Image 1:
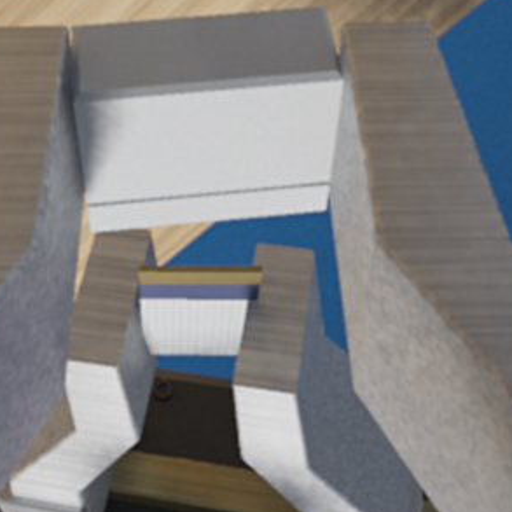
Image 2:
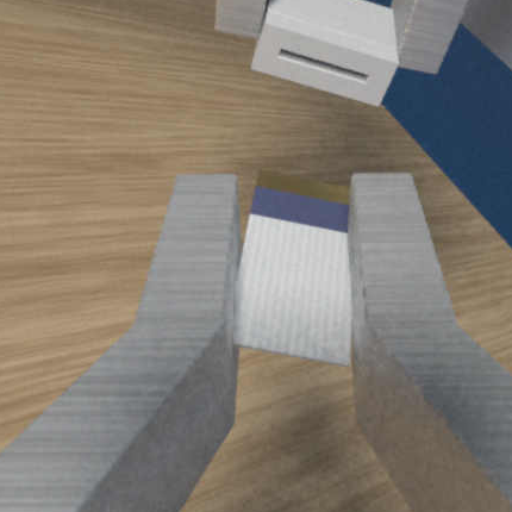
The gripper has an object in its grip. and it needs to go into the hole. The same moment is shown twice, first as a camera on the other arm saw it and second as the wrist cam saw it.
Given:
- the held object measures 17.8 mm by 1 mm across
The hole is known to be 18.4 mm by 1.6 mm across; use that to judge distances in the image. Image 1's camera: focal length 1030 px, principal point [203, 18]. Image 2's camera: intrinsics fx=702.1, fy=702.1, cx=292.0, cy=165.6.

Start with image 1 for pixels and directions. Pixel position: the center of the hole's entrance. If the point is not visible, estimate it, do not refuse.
[204, 182]
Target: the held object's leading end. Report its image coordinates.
[200, 269]
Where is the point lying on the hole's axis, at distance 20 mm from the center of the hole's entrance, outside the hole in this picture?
[204, 269]
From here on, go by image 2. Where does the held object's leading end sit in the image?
[308, 181]
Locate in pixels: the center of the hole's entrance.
[323, 66]
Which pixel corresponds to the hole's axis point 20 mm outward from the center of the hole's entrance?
[320, 125]
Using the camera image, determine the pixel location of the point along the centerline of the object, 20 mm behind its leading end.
[297, 276]
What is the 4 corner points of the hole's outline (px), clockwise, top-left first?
[281, 49], [368, 76], [365, 82], [278, 56]
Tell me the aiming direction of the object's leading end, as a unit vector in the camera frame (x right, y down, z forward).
[0.11, -0.71, 0.70]
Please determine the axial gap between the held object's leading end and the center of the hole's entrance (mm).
29.2
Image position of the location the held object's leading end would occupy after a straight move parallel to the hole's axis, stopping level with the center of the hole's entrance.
[315, 89]
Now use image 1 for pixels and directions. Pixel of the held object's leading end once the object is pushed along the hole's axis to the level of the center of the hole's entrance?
[200, 145]
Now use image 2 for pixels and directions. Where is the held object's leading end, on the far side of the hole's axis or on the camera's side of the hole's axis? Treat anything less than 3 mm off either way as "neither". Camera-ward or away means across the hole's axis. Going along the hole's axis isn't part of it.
Far side
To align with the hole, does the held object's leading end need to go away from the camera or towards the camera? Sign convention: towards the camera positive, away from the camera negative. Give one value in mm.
+5.5
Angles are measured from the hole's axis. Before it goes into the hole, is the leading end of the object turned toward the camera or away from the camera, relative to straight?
toward
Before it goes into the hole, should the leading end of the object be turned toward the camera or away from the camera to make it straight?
away
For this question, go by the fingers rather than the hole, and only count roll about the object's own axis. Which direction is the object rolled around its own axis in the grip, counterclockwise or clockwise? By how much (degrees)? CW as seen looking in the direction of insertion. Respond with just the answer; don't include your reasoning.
10.5 degrees clockwise
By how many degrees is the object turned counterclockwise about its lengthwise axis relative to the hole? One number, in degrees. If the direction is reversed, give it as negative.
+6.1
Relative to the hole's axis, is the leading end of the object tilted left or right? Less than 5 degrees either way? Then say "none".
none
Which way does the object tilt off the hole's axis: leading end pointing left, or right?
Right
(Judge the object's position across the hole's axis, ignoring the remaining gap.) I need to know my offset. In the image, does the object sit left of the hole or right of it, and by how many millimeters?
Left of it, 1.3 mm
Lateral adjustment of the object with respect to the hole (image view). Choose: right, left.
Right
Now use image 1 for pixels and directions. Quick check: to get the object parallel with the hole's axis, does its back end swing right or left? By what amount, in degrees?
1.2 degrees right
